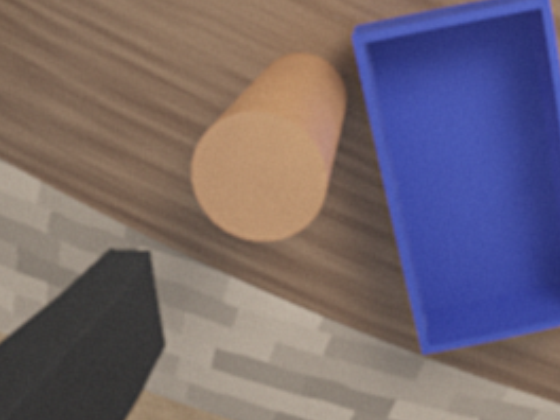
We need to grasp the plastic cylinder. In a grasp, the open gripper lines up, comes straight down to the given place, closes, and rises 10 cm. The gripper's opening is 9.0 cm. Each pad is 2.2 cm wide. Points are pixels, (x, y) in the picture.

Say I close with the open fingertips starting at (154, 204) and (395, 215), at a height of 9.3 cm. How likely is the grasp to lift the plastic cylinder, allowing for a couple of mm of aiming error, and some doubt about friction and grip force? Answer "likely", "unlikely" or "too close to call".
too close to call
